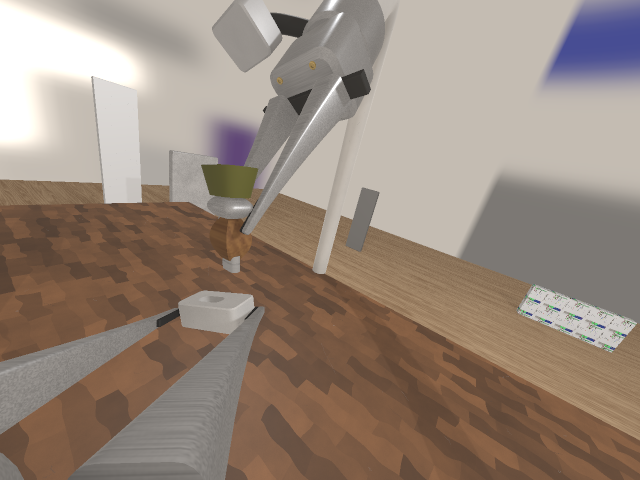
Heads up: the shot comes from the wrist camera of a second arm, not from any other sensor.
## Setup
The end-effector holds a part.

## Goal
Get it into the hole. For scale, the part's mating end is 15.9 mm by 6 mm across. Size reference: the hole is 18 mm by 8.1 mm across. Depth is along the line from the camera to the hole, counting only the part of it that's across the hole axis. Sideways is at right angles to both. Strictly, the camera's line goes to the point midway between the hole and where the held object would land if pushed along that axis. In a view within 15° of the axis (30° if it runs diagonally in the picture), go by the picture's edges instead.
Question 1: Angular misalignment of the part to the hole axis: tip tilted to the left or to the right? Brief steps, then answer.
Tip at [231, 269]
50 mm back along its center line: [229, 192]
If it were straight, that would be at [221, 192]
The difference has a component of 8.1 px to the right
At about 1.74 px/mm, that's 8.1 / 1.74 = 4.7 mm
Its tail end leans asin(4.7 / 50) = 5° that way, so its tip points to the left
=> Left
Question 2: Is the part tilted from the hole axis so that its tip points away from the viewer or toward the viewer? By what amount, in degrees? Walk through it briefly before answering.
If it were straight, the part would be seen about 76° from end-on
It's seen about 69° from end-on
Its tail end leans 76 - 69 = 7° toward the viewer, so its tip points away from the viewer
=> Away, 7°
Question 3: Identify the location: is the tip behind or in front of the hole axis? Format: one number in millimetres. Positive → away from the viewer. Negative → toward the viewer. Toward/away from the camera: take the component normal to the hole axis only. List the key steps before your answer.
Tip at [231, 269], hole at [211, 299]
Gap along the axis ≈ 17.1 mm
Pushed straight in, it lands at [234, 293]
Its miss has a component of 0.4 px away from the viewer
Scale that way ≈ 0.53 px/mm
Offset = 0.4 / 0.53 = 0.8 mm
=> 0.8
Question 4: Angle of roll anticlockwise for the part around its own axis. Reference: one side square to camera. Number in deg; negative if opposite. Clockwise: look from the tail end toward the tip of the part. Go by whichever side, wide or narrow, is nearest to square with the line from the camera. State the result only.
28
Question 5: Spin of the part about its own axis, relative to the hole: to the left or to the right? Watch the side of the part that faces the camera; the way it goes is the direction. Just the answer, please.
Left
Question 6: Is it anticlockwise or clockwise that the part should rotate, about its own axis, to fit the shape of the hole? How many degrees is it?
Anticlockwise, 22°
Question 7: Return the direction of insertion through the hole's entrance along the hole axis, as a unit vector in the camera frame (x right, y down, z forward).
[0.06, 0.98, 0.16]
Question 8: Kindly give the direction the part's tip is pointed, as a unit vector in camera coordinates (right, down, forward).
[-0.07, 0.97, 0.22]
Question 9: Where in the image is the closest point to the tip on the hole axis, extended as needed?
[207, 273]
